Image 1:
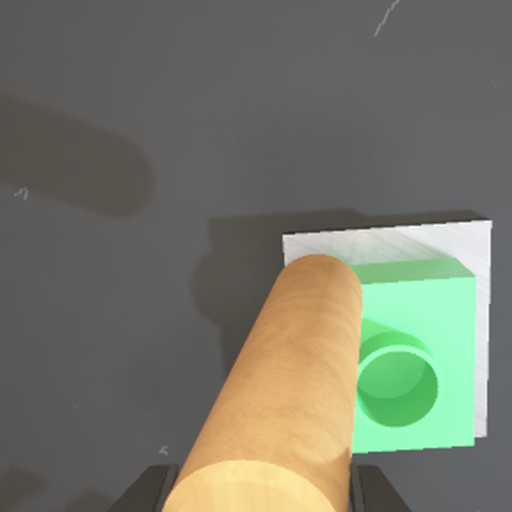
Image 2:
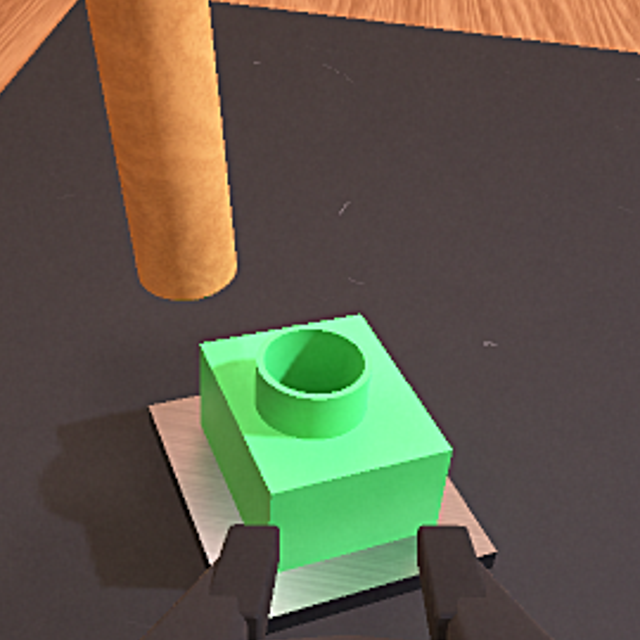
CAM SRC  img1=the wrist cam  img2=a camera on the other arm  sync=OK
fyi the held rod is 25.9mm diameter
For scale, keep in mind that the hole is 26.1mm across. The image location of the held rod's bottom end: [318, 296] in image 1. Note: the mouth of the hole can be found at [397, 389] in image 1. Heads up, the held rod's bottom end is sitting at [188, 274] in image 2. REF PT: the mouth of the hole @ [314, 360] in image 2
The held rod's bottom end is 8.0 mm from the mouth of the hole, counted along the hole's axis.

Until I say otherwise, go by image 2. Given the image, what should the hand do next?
Swing the held rod's tail end 6 deg right and 4 deg farther from the camera, pivoting on its tip. Move the held rod 3.3 cm right and 2.5 cm closer to the camera. Then slide it straight in.
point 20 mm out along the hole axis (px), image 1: [406, 415]
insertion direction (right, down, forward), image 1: [0.00, -0.34, 0.94]
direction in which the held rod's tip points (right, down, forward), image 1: [0.11, -0.37, 0.92]
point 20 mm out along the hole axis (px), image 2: [319, 297]
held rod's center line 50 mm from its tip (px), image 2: [163, 106]
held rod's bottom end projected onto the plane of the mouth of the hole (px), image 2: [189, 298]
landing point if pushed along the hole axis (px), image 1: [317, 289]
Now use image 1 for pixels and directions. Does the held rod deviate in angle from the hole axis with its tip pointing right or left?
right
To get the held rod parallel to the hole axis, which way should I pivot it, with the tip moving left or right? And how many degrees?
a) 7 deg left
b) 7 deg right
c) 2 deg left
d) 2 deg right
a
